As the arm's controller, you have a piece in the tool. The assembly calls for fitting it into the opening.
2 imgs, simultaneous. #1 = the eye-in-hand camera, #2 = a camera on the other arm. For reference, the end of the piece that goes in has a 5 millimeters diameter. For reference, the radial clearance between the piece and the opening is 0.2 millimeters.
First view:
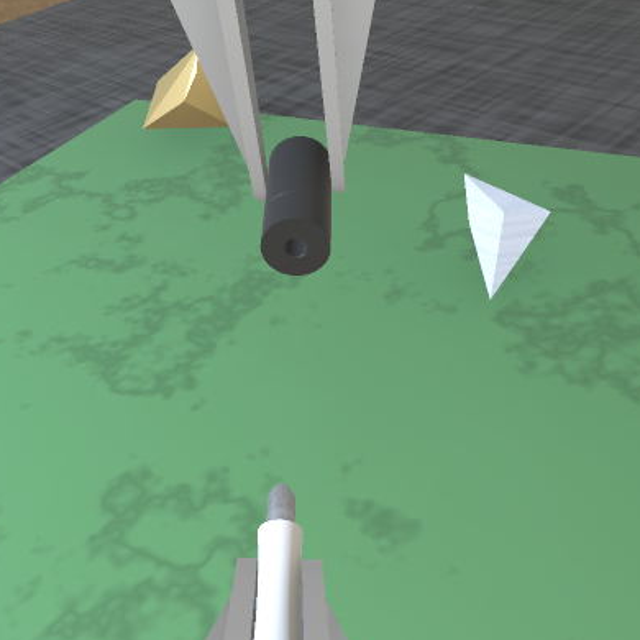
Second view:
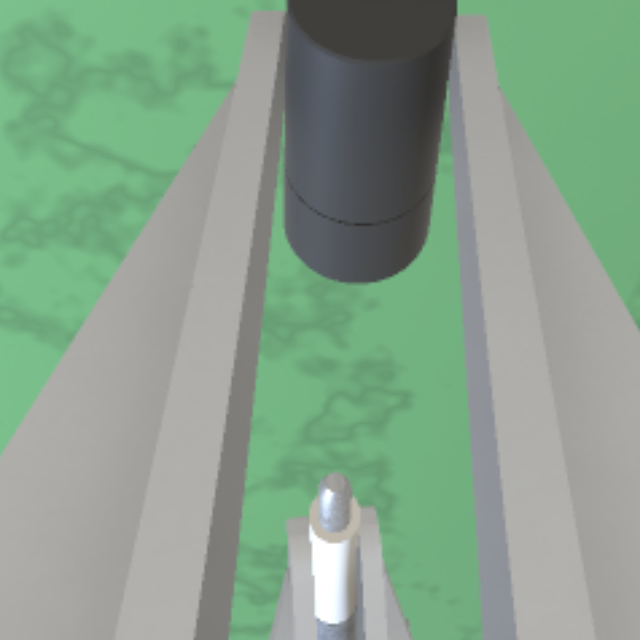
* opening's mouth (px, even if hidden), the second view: (356, 216)
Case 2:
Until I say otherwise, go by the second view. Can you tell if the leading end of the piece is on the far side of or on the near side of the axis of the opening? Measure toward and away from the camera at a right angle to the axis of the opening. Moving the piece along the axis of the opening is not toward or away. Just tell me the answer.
far side
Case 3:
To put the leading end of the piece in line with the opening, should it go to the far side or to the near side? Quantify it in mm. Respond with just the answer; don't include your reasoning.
2 mm to the near side
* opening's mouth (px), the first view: (295, 248)
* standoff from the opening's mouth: 68 mm
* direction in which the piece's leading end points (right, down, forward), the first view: [0.02, -0.75, 0.66]
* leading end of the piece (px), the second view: (335, 482)
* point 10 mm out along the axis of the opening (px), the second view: (353, 267)
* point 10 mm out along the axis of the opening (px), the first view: (294, 275)
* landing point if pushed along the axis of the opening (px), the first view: (295, 254)
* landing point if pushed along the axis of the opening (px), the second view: (354, 202)
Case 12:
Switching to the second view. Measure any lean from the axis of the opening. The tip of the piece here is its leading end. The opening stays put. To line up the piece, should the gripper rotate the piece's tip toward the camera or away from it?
Rotate the tip 2.4° toward the camera.
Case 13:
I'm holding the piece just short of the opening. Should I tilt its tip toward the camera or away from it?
Toward the camera.
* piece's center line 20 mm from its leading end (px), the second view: (334, 549)
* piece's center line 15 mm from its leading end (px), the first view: (279, 559)
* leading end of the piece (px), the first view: (281, 488)
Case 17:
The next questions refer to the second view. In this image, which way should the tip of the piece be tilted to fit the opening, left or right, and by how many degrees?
Right, 1.7 degrees
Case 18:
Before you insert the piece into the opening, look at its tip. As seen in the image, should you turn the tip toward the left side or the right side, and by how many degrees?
The right side, 1.7 degrees
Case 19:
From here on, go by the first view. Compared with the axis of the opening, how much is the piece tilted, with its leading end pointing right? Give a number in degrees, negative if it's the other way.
-1.2
